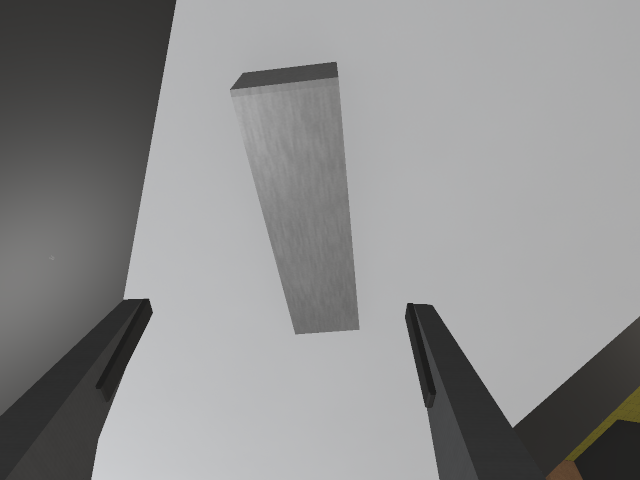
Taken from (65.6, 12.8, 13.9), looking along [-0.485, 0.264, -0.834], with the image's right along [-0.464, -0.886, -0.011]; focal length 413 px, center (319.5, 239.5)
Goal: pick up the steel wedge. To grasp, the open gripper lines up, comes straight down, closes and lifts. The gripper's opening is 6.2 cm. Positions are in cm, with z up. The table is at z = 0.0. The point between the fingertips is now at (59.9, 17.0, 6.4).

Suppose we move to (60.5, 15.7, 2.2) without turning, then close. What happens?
The fingers miss it, and close on air.

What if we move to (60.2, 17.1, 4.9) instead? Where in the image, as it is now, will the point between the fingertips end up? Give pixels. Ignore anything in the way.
(273, 264)
